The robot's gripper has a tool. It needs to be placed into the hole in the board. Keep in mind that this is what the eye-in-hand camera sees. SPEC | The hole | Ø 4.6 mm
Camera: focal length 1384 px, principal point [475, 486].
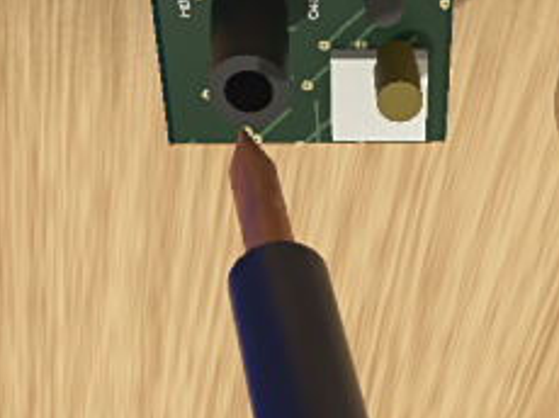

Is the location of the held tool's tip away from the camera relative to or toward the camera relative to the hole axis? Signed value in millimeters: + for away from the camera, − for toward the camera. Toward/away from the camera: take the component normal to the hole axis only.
-0.9
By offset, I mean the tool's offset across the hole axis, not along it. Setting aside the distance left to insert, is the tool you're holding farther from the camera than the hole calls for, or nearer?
Nearer
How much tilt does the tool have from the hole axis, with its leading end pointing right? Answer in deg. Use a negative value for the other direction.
-8
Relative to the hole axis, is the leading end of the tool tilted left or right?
left
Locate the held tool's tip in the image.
[242, 131]
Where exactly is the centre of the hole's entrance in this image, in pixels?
[248, 91]
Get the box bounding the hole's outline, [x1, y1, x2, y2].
[223, 70, 273, 112]
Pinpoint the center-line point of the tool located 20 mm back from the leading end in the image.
[276, 274]
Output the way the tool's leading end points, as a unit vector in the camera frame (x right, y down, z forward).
[-0.24, -0.73, 0.64]
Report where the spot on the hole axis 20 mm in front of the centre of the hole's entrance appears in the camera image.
[248, 225]
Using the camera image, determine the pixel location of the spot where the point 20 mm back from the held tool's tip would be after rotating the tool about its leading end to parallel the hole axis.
[241, 277]
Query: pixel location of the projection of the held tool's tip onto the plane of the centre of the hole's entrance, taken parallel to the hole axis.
[243, 83]
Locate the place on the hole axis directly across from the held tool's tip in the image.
[248, 140]
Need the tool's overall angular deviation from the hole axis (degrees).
8 degrees
